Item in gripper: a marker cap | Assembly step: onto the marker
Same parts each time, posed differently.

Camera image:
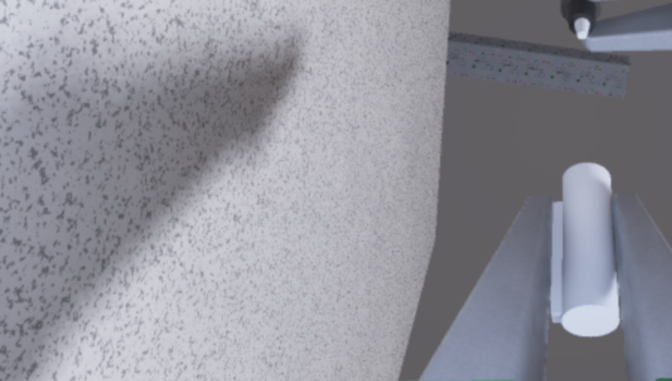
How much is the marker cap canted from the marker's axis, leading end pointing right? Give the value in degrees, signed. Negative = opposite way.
0

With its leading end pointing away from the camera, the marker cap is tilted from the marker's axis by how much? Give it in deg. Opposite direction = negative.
0

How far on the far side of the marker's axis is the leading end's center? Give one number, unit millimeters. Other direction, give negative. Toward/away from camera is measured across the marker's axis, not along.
0.0
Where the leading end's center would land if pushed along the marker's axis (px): (582, 35)

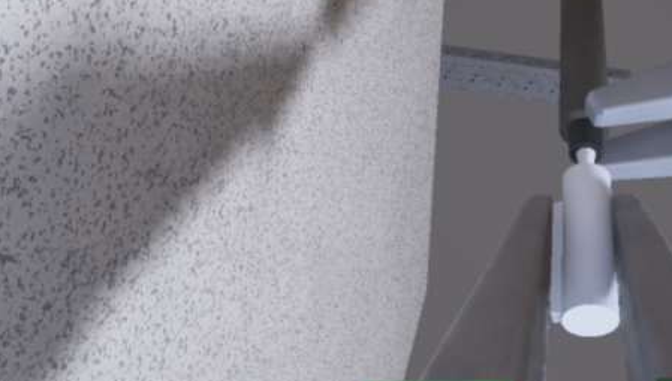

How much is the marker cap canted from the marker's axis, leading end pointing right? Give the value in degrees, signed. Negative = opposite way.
0

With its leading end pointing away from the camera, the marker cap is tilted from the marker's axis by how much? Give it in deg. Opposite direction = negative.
0
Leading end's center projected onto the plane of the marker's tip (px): (586, 171)

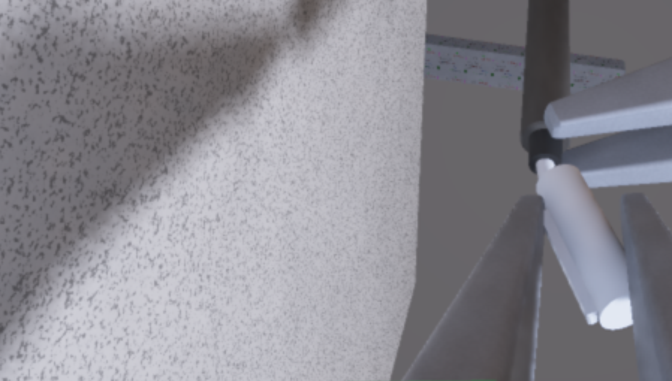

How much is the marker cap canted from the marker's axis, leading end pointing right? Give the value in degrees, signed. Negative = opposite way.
-21

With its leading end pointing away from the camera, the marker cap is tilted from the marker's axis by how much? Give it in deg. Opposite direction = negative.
3

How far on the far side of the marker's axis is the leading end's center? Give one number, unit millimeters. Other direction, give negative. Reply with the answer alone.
-4.6
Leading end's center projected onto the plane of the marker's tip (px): (558, 170)

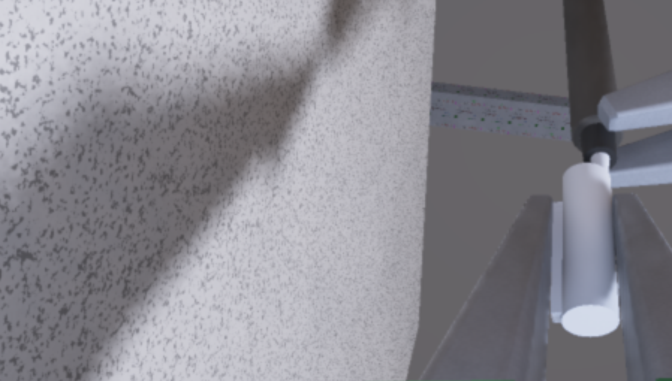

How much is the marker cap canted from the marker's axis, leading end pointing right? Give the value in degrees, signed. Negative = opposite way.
2

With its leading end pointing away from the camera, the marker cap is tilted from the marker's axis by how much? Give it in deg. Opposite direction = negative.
-3

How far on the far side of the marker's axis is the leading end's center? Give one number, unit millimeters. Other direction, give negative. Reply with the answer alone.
0.0
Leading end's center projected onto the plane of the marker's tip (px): (586, 177)

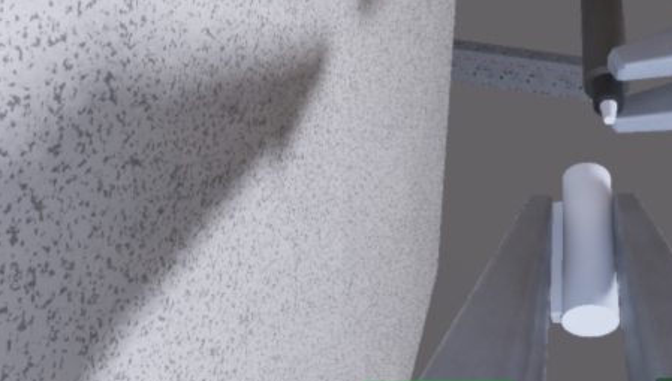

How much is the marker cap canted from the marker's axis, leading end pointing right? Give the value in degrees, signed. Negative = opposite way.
0

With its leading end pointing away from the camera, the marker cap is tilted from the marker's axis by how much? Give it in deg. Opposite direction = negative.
0

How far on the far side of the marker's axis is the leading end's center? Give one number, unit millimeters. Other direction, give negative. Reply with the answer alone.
-3.3
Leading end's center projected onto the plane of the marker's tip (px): (584, 113)

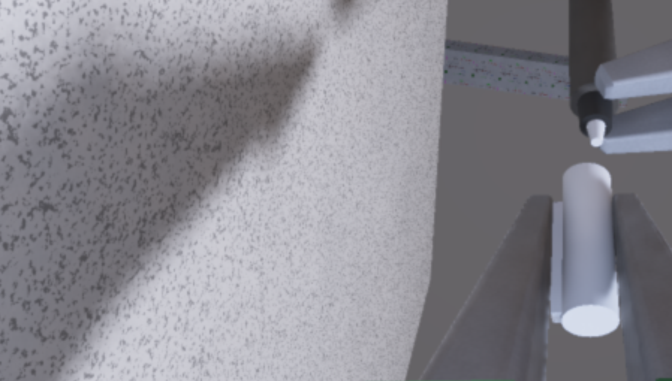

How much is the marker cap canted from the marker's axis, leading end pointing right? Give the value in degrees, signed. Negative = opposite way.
0

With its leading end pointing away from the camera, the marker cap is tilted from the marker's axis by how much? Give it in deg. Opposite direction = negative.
0

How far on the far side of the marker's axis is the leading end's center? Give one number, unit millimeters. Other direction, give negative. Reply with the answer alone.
2.5
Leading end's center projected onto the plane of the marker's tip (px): (585, 149)

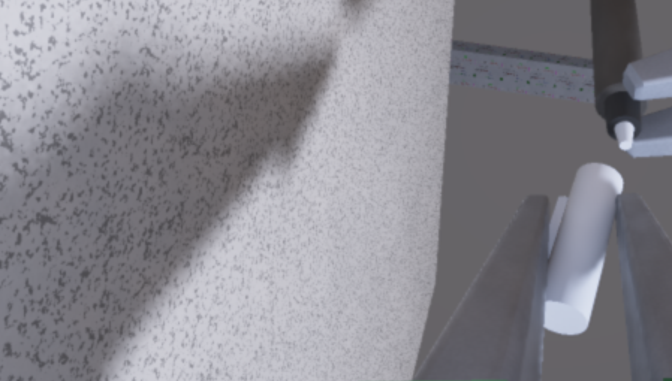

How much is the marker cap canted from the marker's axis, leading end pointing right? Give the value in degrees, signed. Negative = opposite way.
14

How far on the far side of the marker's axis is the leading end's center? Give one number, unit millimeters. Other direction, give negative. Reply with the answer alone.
7.9
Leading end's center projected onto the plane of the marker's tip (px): (599, 168)
